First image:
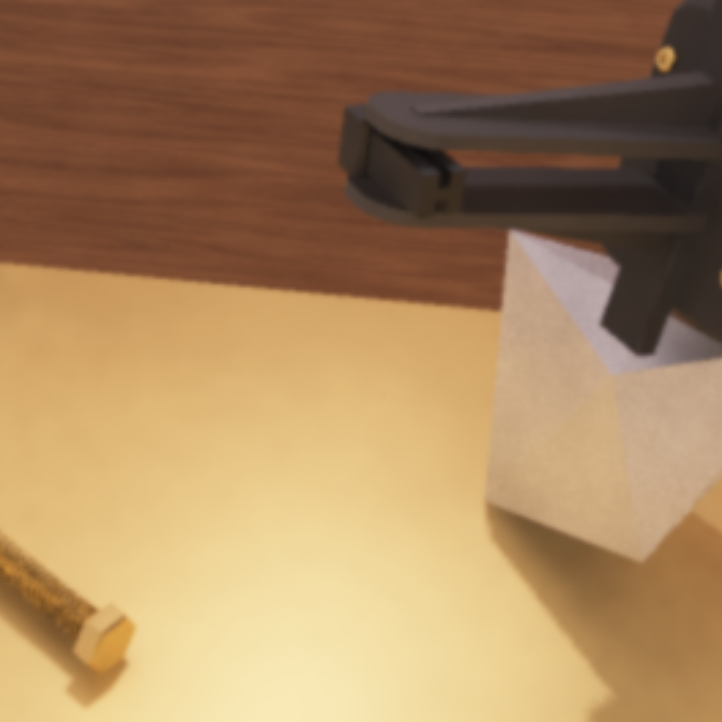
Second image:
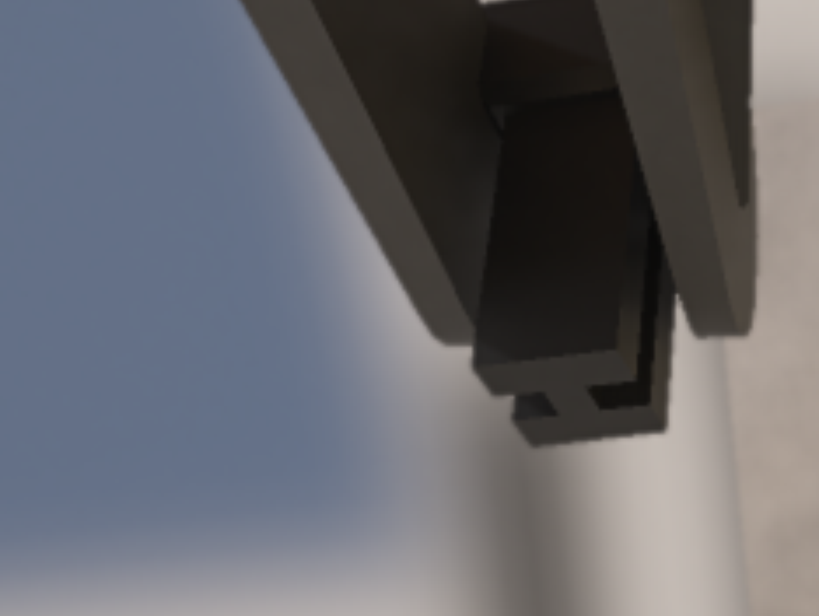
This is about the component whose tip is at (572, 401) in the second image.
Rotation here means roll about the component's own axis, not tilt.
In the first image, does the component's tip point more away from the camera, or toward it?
Toward

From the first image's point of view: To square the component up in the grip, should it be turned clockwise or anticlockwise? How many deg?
8.7° clockwise

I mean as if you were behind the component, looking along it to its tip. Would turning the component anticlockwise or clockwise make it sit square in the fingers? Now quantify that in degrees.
8.7° anticlockwise

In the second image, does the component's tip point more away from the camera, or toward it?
Toward
